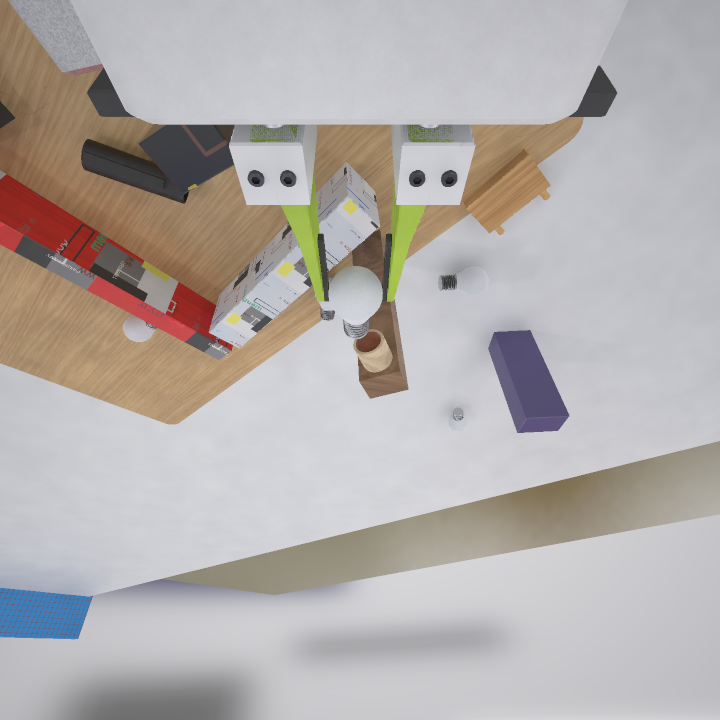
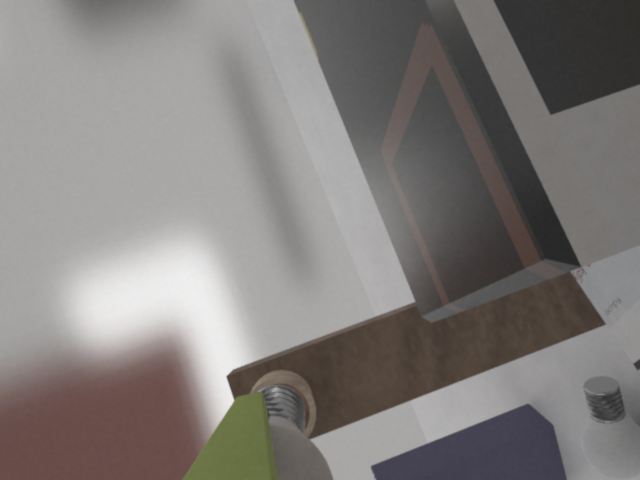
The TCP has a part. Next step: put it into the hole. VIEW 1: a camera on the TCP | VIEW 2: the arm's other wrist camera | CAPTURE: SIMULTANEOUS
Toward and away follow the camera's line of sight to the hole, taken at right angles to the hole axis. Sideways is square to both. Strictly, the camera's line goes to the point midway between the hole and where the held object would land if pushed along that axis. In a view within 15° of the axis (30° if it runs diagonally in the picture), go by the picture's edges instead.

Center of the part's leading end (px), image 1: (356, 329)
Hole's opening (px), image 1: (368, 341)
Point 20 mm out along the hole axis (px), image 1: (353, 314)
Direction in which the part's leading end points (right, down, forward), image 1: [0.00, 0.50, 0.87]
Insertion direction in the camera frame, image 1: [0.34, 0.59, 0.73]
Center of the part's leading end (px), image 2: (277, 409)
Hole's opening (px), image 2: (280, 413)
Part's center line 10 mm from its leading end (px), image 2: (272, 439)
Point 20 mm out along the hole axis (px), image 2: (278, 433)
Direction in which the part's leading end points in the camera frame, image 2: [0.00, -0.24, 0.97]
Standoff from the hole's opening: 1.00 cm
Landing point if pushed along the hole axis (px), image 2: (278, 401)
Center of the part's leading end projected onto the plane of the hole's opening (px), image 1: (363, 342)
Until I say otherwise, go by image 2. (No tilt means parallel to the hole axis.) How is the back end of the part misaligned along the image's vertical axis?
Tilted down
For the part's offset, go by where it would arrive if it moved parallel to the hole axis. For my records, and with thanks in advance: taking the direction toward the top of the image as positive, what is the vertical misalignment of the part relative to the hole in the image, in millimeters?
+2.6 mm
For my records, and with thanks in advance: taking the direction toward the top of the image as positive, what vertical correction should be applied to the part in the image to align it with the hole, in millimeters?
-2.6 mm
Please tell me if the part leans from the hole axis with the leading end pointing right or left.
Right
